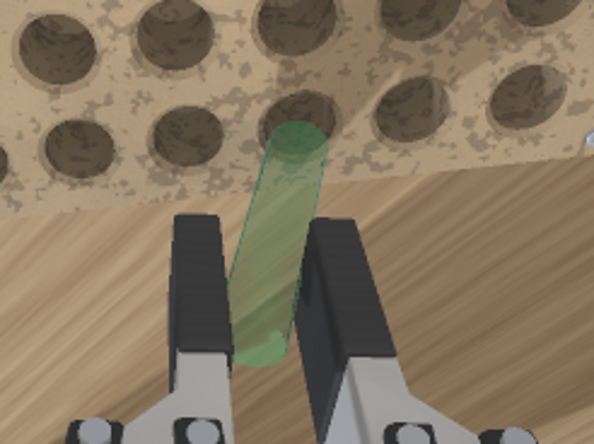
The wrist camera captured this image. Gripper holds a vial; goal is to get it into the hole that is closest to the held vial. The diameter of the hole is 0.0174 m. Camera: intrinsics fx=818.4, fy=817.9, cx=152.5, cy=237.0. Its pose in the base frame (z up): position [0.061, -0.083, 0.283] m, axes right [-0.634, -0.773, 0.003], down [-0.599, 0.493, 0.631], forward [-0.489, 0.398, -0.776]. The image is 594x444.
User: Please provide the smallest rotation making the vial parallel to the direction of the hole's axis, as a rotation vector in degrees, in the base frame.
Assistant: [16, -6, 0]
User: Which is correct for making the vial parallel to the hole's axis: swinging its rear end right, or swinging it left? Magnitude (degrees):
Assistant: 17 degrees right
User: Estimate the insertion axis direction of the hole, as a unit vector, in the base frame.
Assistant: [0.00, 0.00, -1.00]
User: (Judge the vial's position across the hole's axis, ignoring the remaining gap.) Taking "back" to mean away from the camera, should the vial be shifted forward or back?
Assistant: forward
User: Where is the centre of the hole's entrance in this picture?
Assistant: (300, 128)
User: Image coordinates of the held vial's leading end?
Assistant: (298, 142)
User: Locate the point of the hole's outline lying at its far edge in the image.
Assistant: (307, 156)
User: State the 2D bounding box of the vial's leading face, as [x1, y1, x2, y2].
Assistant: [272, 120, 325, 163]
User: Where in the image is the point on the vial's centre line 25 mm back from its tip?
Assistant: (282, 210)
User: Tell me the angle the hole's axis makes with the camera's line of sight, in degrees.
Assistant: 33
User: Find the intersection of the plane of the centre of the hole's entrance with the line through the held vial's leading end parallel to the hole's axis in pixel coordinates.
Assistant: (297, 138)
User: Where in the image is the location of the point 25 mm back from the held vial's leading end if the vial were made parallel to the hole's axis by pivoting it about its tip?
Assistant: (315, 205)
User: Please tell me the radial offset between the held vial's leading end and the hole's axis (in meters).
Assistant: 0.0029
